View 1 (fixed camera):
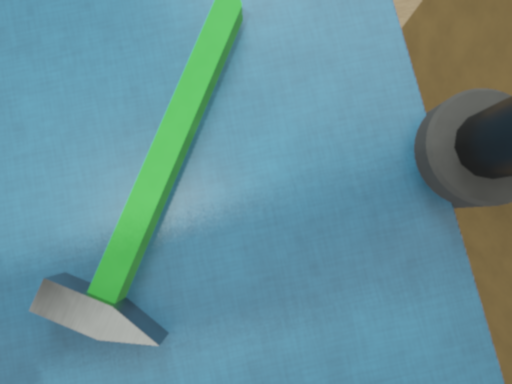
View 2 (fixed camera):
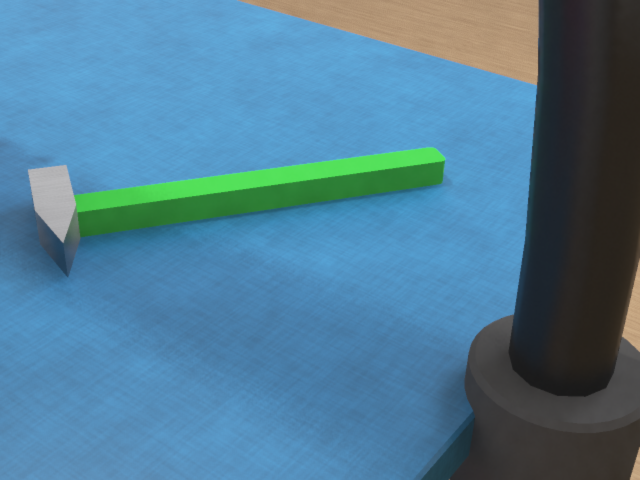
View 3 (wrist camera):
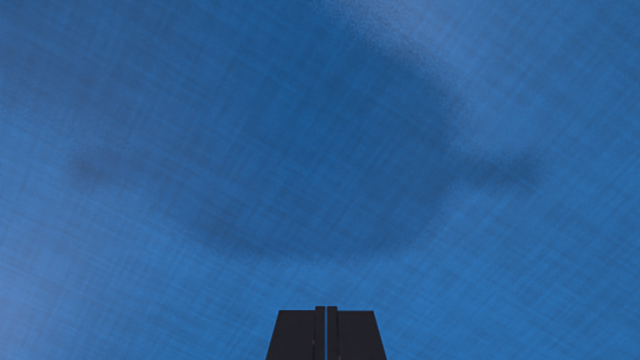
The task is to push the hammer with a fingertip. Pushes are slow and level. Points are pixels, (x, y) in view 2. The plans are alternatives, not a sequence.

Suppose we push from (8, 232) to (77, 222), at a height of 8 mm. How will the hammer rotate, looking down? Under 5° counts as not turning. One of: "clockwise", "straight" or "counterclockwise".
counterclockwise

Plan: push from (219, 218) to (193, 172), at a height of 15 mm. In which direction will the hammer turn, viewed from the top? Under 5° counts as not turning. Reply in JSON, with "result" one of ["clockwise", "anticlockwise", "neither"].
{"result": "anticlockwise"}

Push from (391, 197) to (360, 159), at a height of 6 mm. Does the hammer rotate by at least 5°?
Yes.

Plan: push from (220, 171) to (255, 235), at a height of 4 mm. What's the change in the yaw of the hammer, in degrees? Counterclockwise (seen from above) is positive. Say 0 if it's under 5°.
-32

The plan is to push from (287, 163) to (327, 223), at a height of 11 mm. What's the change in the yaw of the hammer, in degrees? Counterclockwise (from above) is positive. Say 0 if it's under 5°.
-26

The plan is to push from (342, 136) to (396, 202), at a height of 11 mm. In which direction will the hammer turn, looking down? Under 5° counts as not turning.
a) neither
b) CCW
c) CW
c

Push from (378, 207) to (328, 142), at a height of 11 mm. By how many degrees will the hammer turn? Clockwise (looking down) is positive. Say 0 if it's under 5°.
-21

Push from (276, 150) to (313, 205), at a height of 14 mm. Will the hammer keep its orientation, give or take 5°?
No

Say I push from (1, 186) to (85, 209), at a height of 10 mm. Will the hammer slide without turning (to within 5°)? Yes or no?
No
